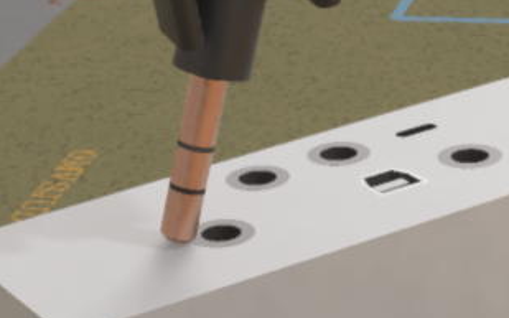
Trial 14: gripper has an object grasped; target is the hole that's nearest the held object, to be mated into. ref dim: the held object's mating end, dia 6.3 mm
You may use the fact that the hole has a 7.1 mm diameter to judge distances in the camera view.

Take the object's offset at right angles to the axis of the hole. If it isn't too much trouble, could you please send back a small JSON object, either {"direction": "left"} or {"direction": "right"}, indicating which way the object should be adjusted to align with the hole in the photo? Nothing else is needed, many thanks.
{"direction": "right"}

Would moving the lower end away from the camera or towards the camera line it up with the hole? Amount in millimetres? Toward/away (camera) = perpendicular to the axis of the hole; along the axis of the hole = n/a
away, 2.6 mm

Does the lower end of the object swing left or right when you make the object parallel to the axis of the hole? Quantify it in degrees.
right, 16°

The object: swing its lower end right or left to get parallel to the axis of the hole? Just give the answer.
right

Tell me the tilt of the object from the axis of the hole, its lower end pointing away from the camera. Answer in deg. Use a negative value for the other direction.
-7

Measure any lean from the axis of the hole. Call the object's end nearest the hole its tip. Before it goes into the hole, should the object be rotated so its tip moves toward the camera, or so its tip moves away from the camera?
It should be rotated so its tip moves away from the camera.

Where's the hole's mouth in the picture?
(221,233)

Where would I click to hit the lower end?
(176,239)

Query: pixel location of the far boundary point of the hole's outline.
(220,225)

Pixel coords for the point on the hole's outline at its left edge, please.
(200,235)

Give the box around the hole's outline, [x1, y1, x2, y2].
[200, 224, 241, 242]

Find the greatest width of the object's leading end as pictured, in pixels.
26 px

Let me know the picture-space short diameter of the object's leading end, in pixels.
8 px

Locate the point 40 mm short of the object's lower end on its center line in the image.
(223,11)

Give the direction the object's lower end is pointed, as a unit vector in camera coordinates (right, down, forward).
[-0.19, 0.93, 0.32]

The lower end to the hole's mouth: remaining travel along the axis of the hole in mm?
0.8 mm

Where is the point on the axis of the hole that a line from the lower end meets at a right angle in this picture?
(220,229)

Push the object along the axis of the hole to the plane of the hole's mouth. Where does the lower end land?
(177,243)
